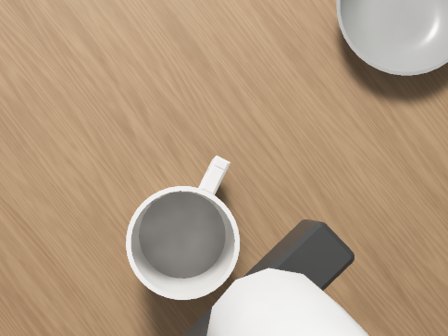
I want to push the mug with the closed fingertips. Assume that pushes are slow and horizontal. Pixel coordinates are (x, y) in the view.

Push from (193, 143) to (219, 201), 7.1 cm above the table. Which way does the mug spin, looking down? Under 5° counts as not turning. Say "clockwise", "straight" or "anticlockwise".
clockwise

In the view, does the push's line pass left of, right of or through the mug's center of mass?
Right of it
